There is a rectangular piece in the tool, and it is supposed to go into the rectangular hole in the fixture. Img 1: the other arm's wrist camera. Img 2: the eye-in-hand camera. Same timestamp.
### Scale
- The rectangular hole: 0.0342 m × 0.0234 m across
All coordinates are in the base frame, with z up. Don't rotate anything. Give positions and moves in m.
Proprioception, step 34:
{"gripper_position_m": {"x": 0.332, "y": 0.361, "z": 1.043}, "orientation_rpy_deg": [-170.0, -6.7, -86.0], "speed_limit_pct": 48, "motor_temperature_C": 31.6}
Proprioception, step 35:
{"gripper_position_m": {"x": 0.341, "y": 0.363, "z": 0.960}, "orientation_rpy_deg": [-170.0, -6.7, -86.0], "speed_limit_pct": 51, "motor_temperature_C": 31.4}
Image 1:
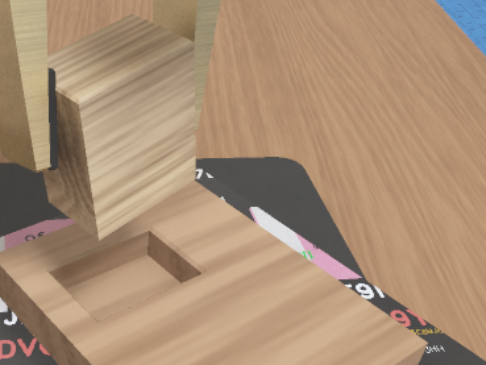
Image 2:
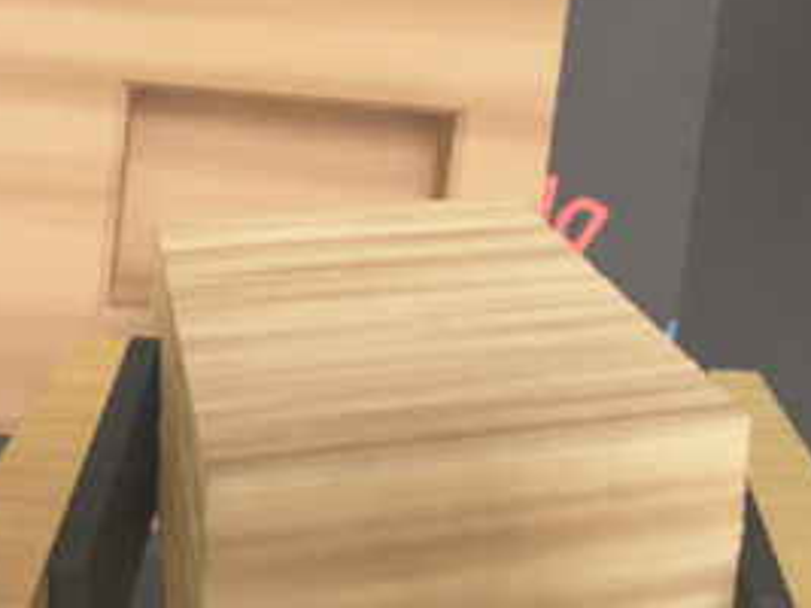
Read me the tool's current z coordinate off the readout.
0.960
